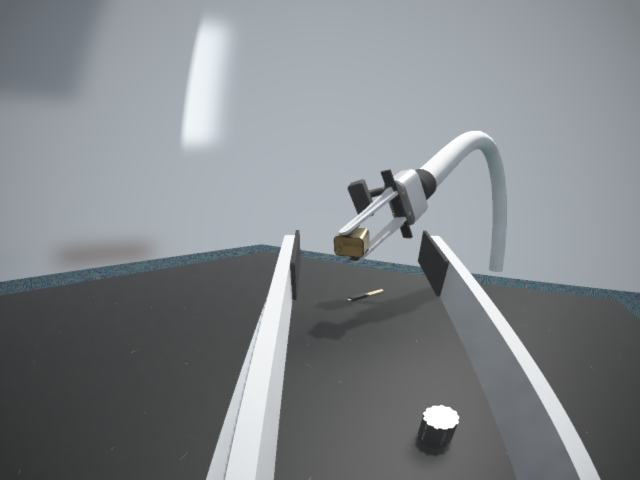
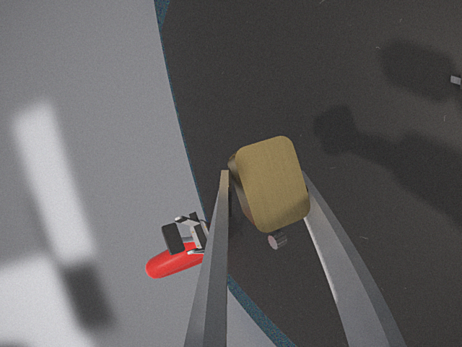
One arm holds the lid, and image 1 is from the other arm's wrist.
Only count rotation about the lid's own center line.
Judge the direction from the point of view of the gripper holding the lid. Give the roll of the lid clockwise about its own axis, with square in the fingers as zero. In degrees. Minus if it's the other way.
-18

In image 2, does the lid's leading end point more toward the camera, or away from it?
Away

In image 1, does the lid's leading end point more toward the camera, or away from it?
Toward
